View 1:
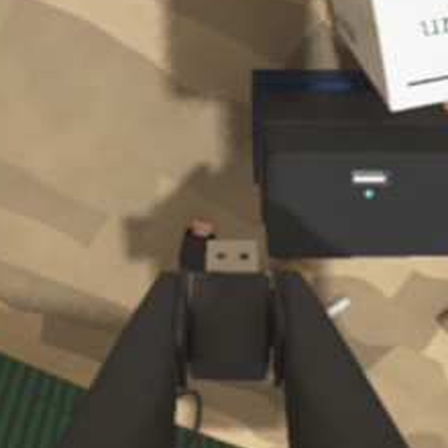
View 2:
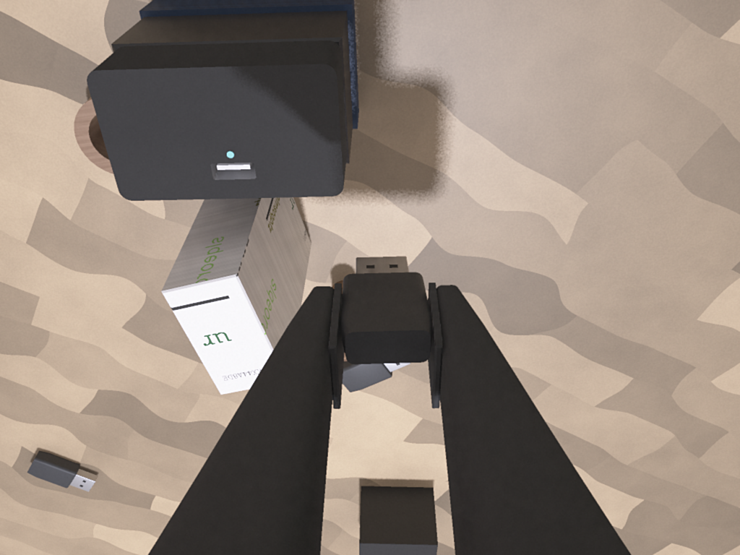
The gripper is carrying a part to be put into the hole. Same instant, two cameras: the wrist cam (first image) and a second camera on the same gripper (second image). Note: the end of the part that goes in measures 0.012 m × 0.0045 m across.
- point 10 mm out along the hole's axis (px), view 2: (226,187)
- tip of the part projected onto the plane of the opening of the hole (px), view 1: (231,166)
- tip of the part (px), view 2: (381,264)
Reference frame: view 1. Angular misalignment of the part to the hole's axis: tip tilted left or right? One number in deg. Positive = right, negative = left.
4
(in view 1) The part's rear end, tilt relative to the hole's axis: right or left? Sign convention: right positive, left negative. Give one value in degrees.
-4
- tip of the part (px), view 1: (233,246)
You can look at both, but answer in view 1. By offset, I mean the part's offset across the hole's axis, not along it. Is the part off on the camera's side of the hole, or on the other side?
the camera's side
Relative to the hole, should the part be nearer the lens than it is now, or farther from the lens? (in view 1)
Farther
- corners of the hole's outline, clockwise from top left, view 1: (350,170), (390,170), (388,185), (349,185)
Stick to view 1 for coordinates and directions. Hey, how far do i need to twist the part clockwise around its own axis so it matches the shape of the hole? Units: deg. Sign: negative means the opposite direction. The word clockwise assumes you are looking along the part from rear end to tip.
-1
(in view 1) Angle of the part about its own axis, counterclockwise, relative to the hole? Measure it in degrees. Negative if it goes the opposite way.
-1
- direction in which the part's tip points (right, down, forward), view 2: [-0.02, -0.44, 0.90]
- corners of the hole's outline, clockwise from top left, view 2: (210,163), (253,162), (256,178), (213,179)
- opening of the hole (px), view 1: (370,178)
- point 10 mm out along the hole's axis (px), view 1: (376,193)
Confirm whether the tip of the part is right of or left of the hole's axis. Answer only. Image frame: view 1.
left
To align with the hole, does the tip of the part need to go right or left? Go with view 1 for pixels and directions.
right
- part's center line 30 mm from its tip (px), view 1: (229,345)
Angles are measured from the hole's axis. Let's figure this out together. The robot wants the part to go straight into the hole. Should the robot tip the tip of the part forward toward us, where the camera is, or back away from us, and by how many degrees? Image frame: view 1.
Back away from us, 9 degrees.
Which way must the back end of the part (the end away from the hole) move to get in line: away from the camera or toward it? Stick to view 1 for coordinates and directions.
Toward it
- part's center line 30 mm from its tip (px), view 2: (386,329)
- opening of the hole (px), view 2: (233,171)
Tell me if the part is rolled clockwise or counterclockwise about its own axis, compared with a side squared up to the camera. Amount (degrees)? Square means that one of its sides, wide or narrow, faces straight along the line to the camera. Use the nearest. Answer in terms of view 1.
counterclockwise, 2°
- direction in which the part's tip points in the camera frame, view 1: [0.04, -0.71, 0.71]
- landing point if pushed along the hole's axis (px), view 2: (381,181)
